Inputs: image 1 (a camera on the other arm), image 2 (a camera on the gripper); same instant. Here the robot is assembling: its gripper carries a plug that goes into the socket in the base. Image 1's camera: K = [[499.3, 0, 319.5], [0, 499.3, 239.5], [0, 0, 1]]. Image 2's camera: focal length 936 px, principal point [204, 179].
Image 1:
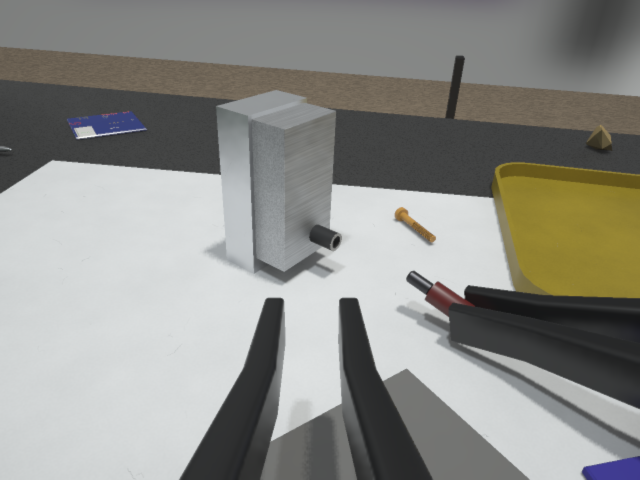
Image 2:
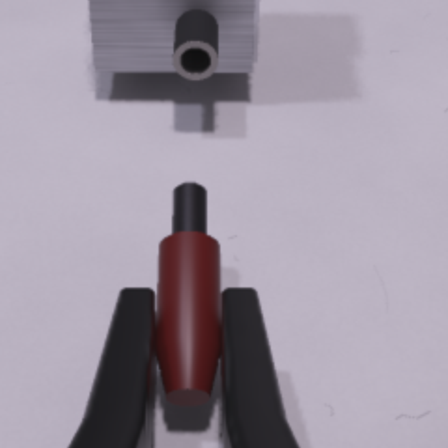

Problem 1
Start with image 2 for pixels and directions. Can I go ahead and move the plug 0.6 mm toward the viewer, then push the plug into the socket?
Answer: No. Tilt the plug's back end 15 degrees toward the viewer, pivoting on its tip. Then make that move, and slide it straight in.

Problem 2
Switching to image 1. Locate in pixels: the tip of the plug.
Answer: [408, 274]

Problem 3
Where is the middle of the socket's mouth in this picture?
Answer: [336, 242]

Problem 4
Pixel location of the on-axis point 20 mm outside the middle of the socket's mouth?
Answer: [374, 258]

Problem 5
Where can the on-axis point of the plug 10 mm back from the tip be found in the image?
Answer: [429, 289]

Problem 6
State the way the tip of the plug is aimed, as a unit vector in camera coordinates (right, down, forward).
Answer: [-0.76, -0.55, 0.35]

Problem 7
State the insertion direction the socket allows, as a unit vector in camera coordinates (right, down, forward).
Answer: [-0.79, -0.34, 0.51]

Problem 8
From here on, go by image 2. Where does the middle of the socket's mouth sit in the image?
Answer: [195, 60]

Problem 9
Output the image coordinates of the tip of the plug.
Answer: [190, 188]

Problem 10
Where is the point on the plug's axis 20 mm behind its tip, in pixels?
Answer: [188, 300]

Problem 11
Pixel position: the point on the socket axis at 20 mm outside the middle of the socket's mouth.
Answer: [192, 123]

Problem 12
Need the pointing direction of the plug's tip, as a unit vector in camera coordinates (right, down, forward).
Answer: [0.00, -0.81, 0.58]

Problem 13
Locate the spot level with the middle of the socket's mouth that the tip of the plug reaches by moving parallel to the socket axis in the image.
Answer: [195, 63]

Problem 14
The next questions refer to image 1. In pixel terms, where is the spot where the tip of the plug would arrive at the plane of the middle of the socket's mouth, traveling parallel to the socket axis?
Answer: [336, 243]
